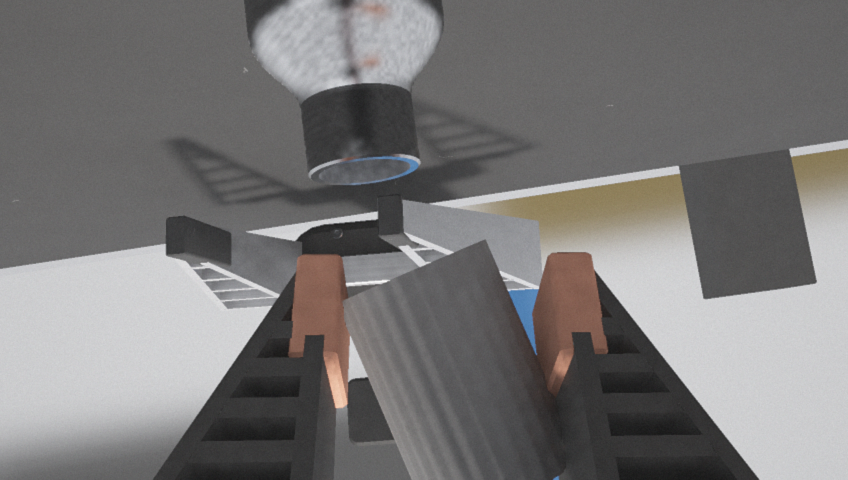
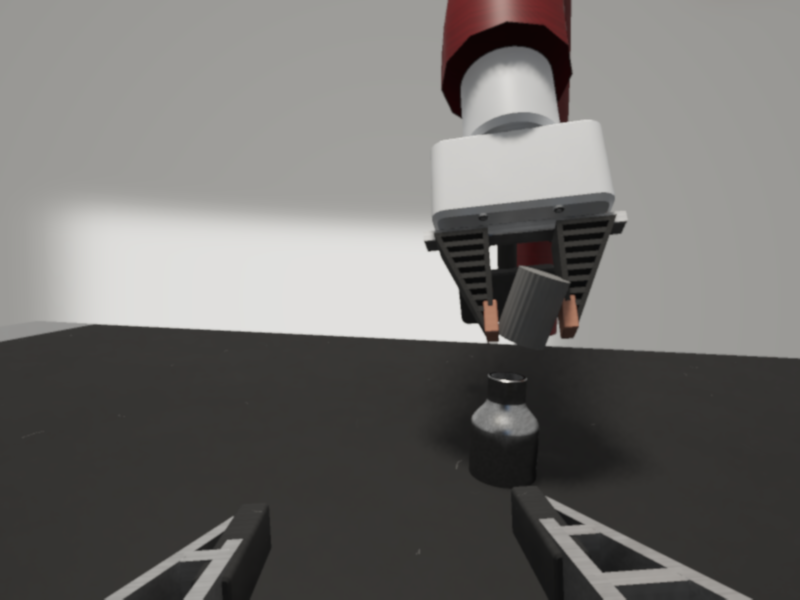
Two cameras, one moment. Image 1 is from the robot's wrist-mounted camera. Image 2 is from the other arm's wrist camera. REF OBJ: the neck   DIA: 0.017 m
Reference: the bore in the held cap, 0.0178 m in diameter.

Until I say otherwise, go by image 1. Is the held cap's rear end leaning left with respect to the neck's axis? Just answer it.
No
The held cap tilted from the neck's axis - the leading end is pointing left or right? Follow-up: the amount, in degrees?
16° left
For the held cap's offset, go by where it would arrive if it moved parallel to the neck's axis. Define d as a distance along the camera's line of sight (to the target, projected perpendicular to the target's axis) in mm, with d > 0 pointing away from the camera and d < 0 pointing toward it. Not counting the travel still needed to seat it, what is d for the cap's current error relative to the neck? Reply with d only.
-5
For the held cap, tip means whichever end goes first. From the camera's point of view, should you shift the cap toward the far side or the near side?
The far side
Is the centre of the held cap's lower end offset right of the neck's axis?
Yes
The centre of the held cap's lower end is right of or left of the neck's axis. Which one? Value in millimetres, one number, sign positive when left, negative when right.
-5
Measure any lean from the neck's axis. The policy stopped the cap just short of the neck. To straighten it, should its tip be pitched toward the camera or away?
Its tip should be pitched away from the camera.
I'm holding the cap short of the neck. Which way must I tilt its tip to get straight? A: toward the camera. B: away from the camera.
B
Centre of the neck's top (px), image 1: (365, 171)
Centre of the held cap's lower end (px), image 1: (411, 271)
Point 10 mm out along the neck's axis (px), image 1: (373, 237)
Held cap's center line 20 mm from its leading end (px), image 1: (468, 402)
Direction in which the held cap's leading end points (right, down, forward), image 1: [-0.40, -0.92, 0.04]
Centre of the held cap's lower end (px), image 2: (519, 339)
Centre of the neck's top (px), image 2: (507, 376)
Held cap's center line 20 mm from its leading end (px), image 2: (535, 298)
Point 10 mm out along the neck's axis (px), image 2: (508, 354)
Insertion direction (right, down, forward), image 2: [-0.03, 1.00, 0.09]
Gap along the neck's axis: 16 mm
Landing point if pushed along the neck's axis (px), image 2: (517, 374)
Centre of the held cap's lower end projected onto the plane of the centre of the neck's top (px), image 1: (396, 159)
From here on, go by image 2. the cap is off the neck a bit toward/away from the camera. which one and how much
away, 5 mm
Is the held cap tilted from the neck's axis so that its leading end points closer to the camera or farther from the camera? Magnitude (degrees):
4° farther
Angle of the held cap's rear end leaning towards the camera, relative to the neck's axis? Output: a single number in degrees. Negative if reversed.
4
